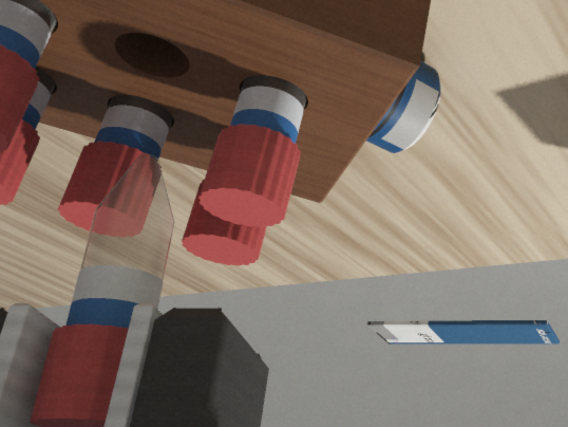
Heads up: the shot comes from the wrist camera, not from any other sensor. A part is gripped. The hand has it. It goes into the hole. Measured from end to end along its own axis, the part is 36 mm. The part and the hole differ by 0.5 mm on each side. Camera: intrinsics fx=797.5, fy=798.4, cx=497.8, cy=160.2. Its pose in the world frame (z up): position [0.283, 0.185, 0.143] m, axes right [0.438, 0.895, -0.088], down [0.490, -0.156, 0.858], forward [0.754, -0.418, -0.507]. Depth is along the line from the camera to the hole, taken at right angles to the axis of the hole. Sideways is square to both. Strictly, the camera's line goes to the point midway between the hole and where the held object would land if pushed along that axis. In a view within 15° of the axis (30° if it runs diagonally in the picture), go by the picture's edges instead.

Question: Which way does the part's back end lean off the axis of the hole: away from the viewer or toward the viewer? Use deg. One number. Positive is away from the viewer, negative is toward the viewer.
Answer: +1.0
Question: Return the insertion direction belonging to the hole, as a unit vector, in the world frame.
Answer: [0.00, 0.00, -1.00]
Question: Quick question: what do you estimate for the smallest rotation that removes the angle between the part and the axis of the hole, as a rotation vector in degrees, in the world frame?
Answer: [3, -6, 0]
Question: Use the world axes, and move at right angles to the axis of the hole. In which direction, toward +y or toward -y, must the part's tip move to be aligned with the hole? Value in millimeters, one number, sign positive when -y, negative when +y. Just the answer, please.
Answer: +4.9
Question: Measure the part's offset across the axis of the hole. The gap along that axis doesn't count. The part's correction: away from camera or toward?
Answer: Away from the camera.
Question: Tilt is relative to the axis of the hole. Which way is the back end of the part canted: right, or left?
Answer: It's canted right.
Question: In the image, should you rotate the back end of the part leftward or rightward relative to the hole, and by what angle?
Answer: Leftward, 6.1°
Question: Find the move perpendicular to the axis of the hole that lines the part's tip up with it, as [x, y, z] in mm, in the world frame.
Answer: [-2.0, -4.9, 0.0]
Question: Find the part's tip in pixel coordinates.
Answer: (148, 157)
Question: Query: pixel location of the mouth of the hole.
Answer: (152, 55)
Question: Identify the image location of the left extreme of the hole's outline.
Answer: (114, 42)
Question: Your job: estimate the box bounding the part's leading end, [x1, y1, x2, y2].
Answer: [139, 153, 158, 161]
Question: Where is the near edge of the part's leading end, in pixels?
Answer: (150, 154)
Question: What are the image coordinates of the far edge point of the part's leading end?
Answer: (147, 161)
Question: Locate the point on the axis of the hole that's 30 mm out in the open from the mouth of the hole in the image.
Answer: (83, 232)
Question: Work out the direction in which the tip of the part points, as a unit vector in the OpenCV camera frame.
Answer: [0.00, -0.89, 0.45]
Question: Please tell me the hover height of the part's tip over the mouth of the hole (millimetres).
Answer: 18.0
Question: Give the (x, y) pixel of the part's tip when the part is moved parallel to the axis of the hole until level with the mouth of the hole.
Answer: (185, 56)
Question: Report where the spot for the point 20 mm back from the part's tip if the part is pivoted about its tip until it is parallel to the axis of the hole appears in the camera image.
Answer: (100, 291)
